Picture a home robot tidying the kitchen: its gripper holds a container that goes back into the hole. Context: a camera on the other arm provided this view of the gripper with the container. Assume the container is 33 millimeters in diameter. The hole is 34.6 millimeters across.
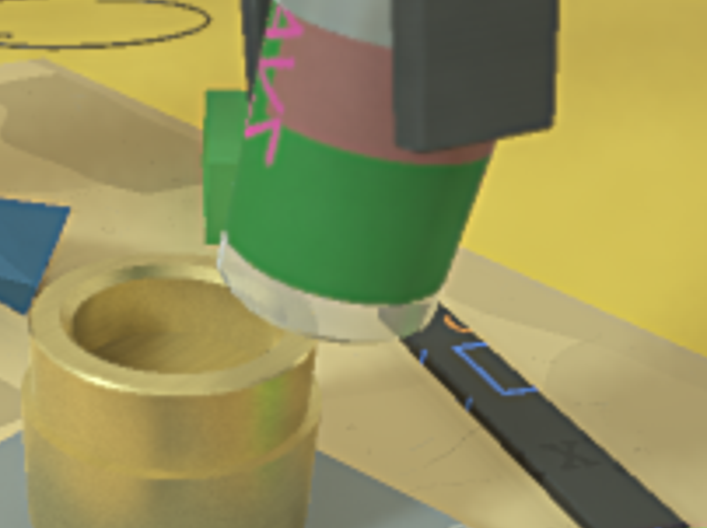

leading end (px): (321, 290)
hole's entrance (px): (173, 313)
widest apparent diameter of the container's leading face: 193 px
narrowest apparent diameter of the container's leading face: 89 px
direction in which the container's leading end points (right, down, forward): [-0.14, 0.83, 0.54]
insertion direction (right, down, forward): [-0.01, 0.87, 0.50]
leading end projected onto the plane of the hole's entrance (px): (314, 351)
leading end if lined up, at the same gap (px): (175, 255)

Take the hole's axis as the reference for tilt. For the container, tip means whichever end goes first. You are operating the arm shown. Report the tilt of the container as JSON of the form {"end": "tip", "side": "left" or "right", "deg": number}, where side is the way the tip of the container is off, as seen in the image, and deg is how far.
{"end": "tip", "side": "left", "deg": 7.8}

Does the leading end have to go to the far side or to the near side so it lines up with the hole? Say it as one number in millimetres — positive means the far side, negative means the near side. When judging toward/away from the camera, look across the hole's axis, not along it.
+9.0

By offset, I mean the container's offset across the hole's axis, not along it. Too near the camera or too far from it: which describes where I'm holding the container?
Too near the camera.

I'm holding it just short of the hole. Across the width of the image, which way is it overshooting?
To the right.

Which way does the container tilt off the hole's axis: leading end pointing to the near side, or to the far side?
far side

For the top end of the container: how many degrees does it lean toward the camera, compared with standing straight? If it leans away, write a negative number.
+1.9°
